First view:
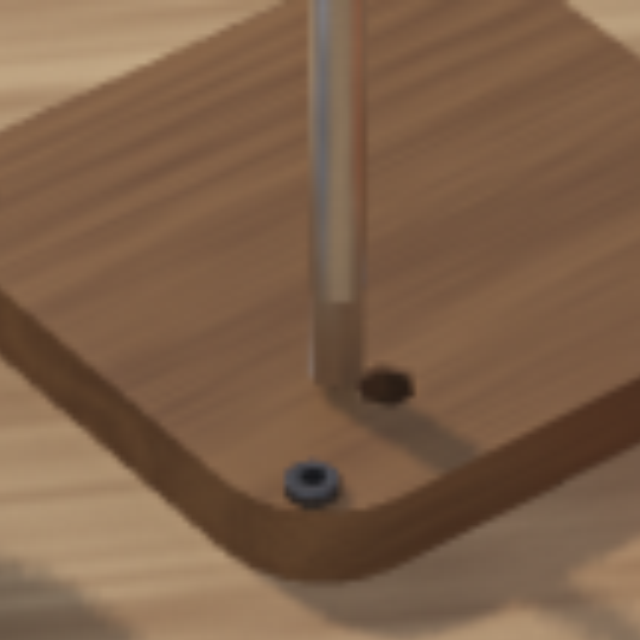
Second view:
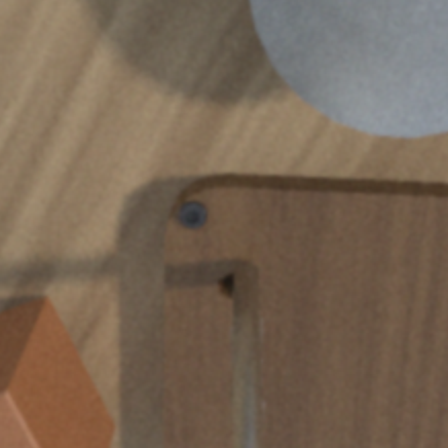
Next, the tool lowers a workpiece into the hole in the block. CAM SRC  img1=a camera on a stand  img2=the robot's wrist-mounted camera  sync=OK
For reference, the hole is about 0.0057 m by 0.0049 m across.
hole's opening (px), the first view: (386, 384)
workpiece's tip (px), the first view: (336, 376)
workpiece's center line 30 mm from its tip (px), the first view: (337, 95)
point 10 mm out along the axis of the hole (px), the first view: (390, 296)
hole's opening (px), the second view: (232, 287)
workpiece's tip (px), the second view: (246, 272)
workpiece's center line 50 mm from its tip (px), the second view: (246, 398)
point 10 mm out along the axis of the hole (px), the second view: (229, 309)
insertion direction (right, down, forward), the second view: [0.04, -0.46, 0.89]
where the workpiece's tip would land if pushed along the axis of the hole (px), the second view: (246, 269)
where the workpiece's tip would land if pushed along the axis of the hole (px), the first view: (336, 385)

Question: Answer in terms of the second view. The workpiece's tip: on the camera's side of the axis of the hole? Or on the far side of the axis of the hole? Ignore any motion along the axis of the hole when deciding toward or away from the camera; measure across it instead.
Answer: camera's side

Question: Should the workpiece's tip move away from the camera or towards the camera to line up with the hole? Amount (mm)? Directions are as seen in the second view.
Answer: away, 3.9 mm
